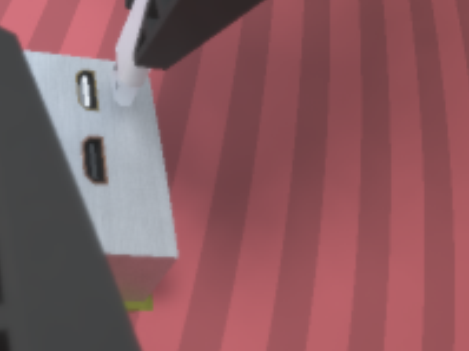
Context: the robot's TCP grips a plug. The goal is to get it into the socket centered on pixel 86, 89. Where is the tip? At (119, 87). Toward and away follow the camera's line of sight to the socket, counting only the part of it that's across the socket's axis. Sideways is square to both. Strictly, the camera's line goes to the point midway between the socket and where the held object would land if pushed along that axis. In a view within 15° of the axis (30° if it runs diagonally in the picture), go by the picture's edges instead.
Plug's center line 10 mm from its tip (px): (130, 63)
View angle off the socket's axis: 44°
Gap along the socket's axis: 4 mm
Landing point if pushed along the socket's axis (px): (115, 96)
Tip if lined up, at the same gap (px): (90, 80)
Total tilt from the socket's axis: 1°
